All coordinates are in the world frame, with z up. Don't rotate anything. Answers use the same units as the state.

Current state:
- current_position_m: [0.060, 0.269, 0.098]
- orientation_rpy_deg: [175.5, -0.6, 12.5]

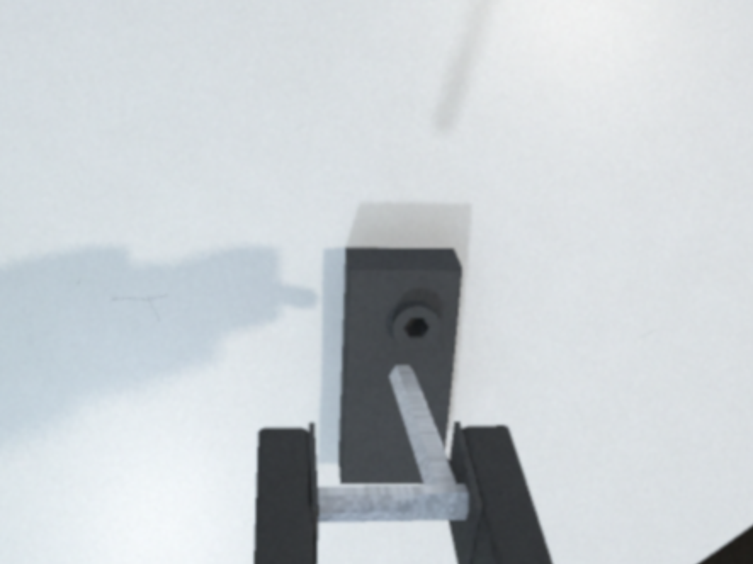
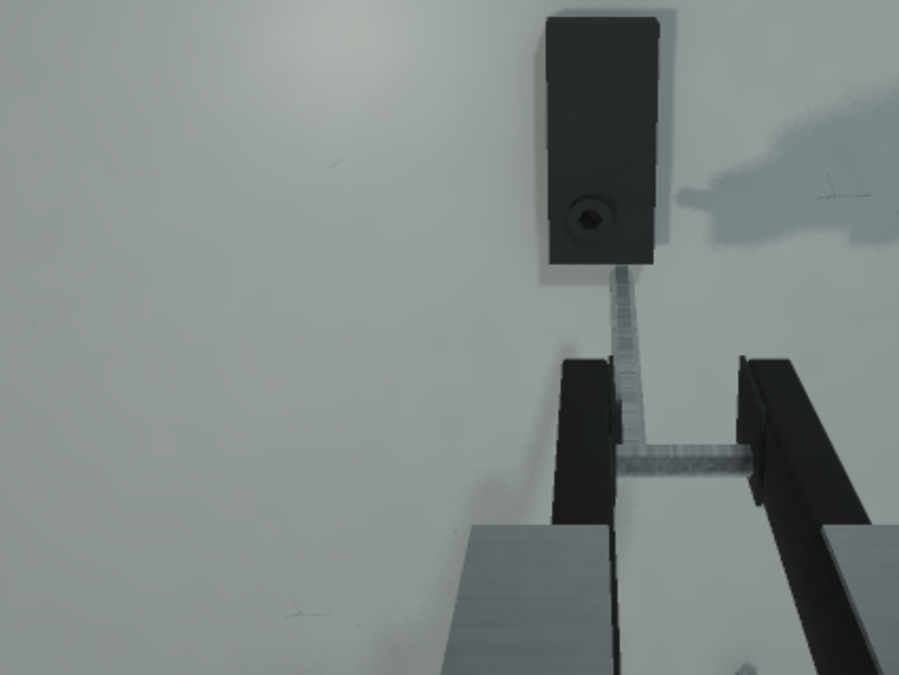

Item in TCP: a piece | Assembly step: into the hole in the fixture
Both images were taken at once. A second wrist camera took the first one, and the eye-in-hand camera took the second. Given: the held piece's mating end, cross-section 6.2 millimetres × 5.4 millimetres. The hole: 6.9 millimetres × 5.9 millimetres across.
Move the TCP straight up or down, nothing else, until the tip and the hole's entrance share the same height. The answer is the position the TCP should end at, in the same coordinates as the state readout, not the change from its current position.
[0.060, 0.269, 0.067]
